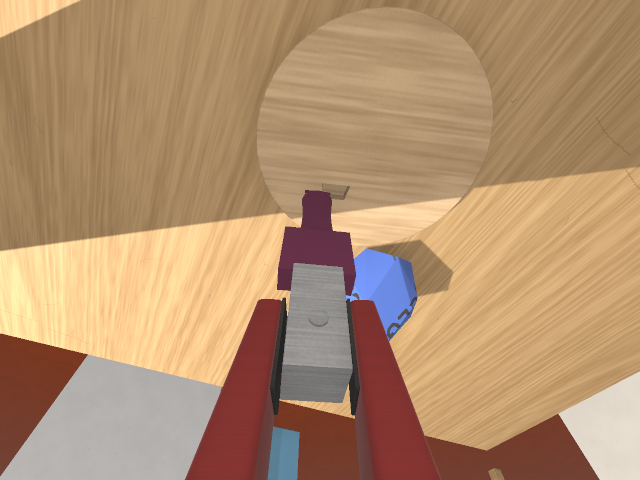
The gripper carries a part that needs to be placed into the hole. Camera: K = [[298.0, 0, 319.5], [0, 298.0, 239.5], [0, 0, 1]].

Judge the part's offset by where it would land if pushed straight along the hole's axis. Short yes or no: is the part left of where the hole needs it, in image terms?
Yes

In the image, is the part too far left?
Yes
